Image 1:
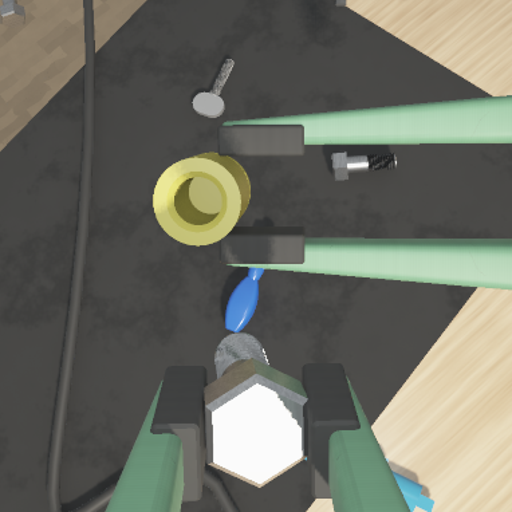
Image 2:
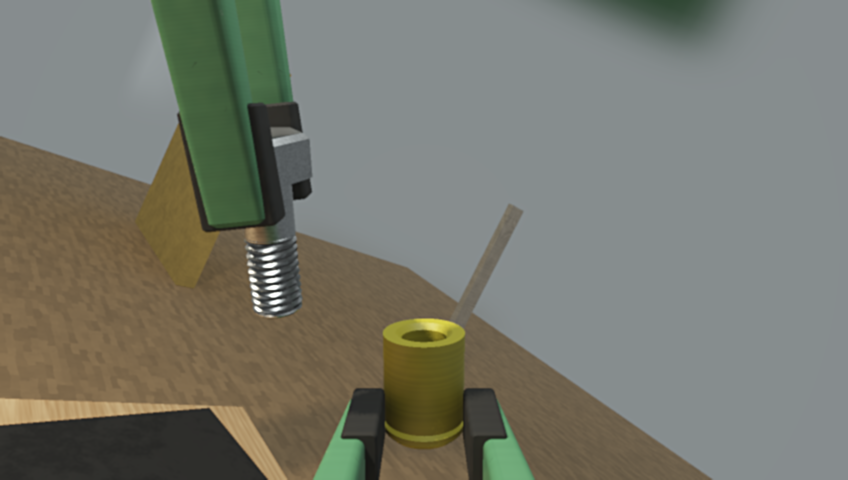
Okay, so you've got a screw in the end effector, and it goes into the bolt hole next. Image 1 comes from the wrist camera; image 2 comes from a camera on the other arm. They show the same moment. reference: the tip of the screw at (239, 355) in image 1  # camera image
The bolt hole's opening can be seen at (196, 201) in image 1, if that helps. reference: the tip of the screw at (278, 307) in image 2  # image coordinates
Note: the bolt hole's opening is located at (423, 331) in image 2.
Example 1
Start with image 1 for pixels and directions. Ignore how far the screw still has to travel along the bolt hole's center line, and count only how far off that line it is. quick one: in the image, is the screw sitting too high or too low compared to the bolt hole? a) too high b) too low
b

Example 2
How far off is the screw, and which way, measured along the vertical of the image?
30 mm toward the bottom

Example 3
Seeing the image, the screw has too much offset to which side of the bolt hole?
The right

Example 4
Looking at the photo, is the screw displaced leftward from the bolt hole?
No

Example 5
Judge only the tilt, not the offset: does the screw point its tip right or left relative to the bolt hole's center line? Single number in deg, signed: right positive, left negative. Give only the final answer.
-11
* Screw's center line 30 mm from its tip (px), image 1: (254, 418)
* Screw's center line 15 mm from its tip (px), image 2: (270, 238)
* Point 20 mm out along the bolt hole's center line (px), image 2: (423, 244)
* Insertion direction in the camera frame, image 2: [0.00, 0.98, 0.17]
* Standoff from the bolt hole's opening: 9 mm
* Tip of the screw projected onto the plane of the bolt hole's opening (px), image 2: (280, 347)
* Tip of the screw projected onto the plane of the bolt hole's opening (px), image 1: (243, 341)
